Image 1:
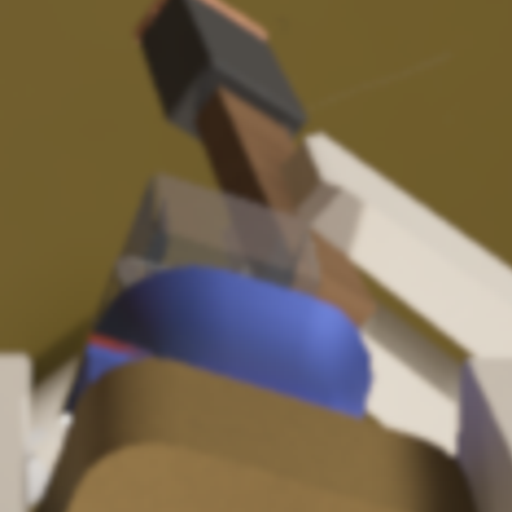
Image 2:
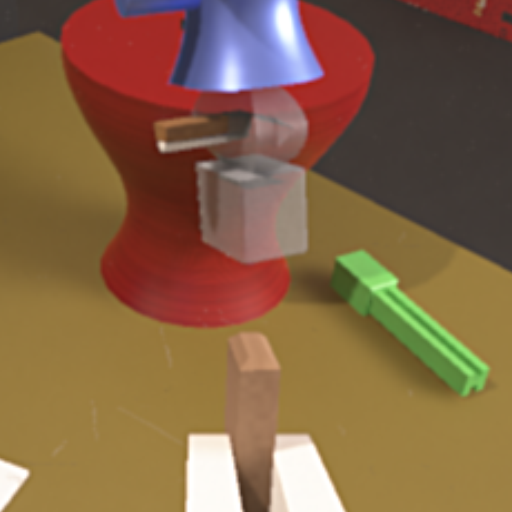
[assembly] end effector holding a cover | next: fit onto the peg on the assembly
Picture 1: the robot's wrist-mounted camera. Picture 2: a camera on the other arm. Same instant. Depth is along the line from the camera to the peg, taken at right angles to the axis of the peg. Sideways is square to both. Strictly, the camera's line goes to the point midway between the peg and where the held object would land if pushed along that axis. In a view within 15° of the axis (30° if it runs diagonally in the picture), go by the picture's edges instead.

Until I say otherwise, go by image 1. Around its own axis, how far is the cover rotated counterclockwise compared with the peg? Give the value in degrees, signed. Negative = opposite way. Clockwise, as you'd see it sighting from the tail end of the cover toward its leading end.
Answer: +15.6

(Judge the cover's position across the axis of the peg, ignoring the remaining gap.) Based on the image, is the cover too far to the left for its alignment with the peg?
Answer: Yes

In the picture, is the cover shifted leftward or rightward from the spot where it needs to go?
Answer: It's shifted leftward.

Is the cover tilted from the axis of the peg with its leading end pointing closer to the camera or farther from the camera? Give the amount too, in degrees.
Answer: 0.9 degrees closer

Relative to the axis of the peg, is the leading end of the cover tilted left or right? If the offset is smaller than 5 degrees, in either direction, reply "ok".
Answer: right

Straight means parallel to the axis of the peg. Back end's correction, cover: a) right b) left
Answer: a

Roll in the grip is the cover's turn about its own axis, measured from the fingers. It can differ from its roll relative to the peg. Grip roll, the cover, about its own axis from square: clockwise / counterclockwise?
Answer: clockwise

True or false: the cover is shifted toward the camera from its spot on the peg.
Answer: True

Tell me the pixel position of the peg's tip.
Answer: [322, 309]

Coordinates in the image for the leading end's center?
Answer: [212, 241]

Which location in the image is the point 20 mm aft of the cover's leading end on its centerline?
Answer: [225, 359]

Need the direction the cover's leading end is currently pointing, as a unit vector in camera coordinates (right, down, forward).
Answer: [0.02, -0.44, 0.90]

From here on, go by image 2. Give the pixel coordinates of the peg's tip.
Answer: [253, 344]

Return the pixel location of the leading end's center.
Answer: [253, 246]

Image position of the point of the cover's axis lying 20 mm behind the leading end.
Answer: [245, 99]

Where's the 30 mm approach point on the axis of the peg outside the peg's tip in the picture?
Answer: [266, 103]

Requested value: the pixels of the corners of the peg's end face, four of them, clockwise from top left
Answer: [239, 333], [258, 332], [269, 356], [249, 356]

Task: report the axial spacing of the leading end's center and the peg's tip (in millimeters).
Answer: 7.8

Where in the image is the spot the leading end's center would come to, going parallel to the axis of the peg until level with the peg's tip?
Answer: [250, 299]

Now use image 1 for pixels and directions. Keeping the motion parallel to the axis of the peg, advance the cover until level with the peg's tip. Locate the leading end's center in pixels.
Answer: [199, 206]

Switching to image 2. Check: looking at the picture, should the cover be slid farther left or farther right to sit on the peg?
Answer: Farther right
